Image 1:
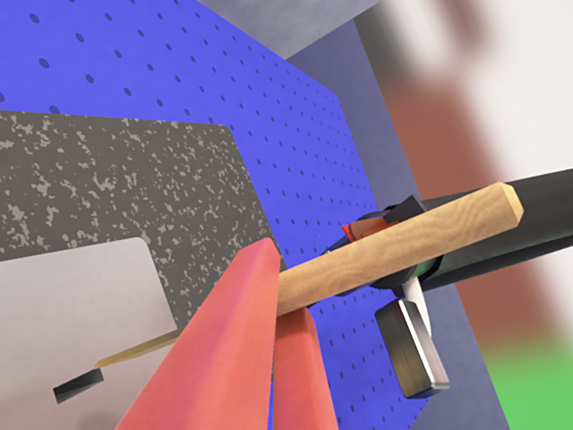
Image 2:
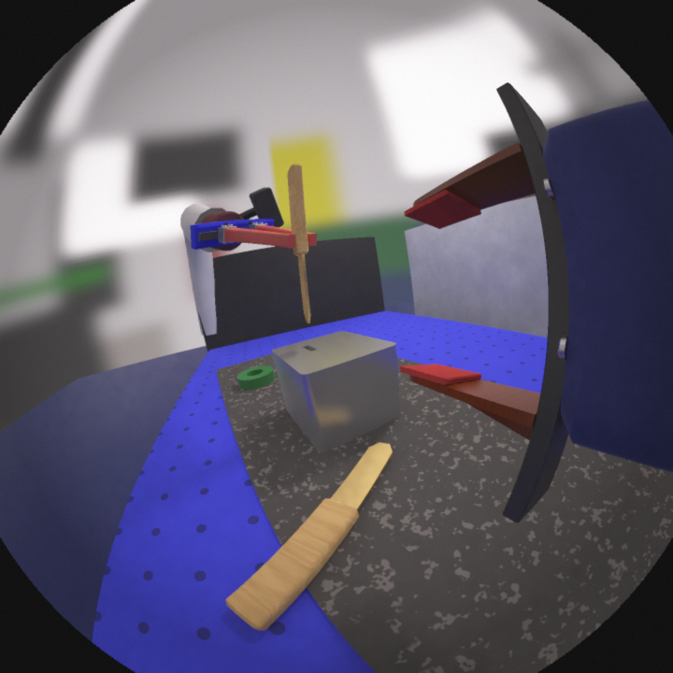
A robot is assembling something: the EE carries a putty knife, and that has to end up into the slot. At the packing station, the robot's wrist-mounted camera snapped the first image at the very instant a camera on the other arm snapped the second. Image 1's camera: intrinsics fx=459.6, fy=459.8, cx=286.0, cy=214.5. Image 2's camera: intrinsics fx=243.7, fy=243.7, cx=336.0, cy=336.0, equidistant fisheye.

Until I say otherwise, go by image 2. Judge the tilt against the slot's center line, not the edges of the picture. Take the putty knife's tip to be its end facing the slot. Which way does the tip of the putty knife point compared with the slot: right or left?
Left
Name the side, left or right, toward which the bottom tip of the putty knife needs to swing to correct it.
right
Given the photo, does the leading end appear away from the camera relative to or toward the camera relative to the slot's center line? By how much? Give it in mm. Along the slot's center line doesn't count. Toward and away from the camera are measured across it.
Away, 6.0 mm
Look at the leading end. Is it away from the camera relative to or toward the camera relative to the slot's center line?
Away
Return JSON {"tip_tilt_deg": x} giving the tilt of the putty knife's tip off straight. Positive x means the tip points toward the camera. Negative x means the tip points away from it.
{"tip_tilt_deg": -3.6}
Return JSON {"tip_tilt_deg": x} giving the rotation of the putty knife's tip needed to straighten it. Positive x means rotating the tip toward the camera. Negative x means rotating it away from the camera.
{"tip_tilt_deg": 3.6}
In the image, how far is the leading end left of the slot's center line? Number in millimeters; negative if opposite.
-2.9
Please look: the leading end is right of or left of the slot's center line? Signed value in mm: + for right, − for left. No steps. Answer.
2.9
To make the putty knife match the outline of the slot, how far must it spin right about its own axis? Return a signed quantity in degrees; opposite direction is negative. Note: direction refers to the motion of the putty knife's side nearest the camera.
8.6
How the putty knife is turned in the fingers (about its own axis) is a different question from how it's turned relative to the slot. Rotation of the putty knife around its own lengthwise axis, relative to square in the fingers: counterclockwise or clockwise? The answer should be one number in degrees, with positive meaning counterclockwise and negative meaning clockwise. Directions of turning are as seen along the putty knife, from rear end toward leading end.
-27.1
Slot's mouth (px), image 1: x=79, y=384
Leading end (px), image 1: x=103, y=365
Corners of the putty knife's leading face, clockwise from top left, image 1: x=94, y=365, x=111, y=361, x=112, y=364, x=95, y=369
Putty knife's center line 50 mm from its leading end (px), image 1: x=213, y=321
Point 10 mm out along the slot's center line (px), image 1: x=96, y=379
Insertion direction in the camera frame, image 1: [-0.82, 0.36, 0.44]
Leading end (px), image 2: x=308, y=322
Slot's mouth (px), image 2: x=309, y=348
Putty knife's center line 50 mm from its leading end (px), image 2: x=302, y=267
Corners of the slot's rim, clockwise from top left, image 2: x=302, y=347, x=308, y=345, x=317, y=349, x=310, y=351
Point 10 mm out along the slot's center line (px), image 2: x=307, y=337
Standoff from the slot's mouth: 22.3 mm
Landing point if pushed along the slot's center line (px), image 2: x=312, y=346
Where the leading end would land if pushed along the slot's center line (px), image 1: x=65, y=377
